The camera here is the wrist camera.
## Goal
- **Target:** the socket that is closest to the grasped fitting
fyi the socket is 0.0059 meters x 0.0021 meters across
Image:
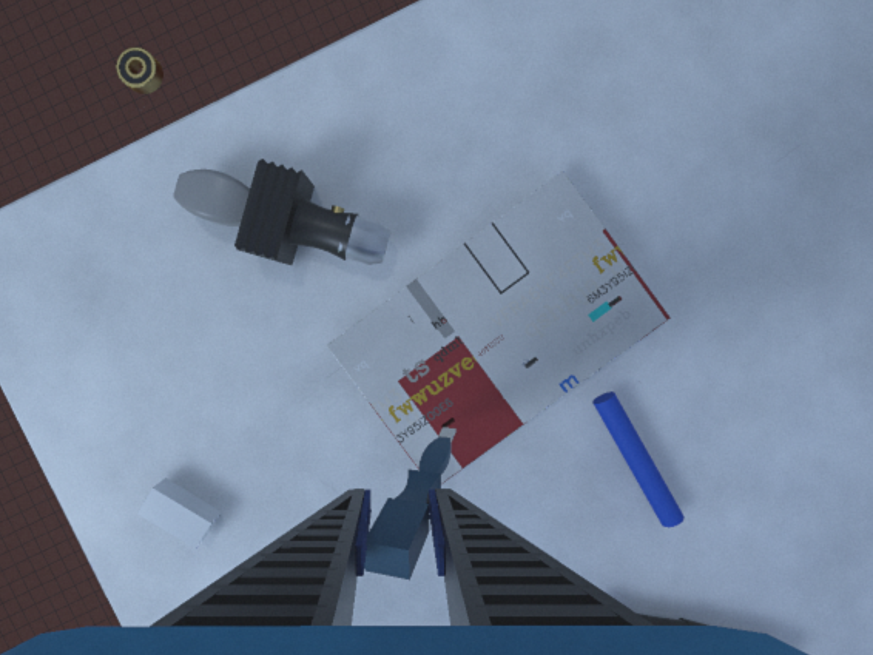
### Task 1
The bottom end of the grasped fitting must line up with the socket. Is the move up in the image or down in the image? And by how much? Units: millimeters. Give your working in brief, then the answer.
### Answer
Leading end at [449, 429], socket at [448, 423]
Gap along the axis ≈ 7.4 mm
Pushed straight in, it lands at [447, 425]
Its miss has a component of 1.9 px down in the image
Scale that way ≈ 2.43 px/mm
Offset = 1.9 / 2.43 = 0.8 mm
Final answer: 0.8 mm up

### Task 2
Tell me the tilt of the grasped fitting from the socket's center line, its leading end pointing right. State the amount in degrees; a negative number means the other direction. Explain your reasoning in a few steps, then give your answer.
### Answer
Leading end at [449, 429]
50 mm back along its center line: [414, 502]
If it were straight, that would be at [464, 470]
The difference has a component of 49.2 px left
At about 3.26 px/mm, that's 49.2 / 3.26 = 15.1 mm
Its rear end leans asin(15.1 / 50) = 18° that way, so its leading end points right
Final answer: 18

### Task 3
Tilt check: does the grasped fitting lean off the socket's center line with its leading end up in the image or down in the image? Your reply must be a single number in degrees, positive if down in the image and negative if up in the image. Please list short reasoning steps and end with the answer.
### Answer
Leading end at [449, 429]
50 mm back along its center line: [414, 502]
If it were straight, that would be at [464, 470]
The difference has a component of 36.5 px down in the image
At about 3.22 px/mm, that's 36.5 / 3.22 = 11.3 mm
Its rear end leans asin(11.3 / 50) = 13° that way, so its leading end points up in the image
Final answer: -13

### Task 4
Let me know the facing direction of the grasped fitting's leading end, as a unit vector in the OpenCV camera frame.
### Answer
[0.31, -0.26, 0.91]
